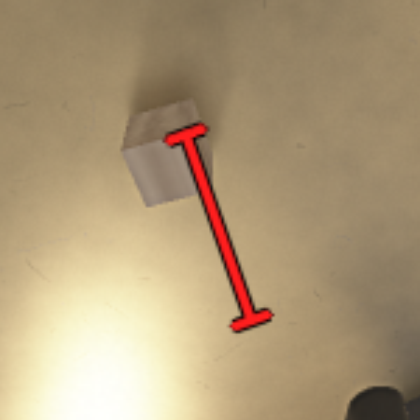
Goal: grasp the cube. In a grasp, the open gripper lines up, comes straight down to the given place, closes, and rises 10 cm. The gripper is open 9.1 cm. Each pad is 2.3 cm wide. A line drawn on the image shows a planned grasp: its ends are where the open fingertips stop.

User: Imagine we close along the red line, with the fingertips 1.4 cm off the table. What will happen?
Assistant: A finger hits the cube on the way in.
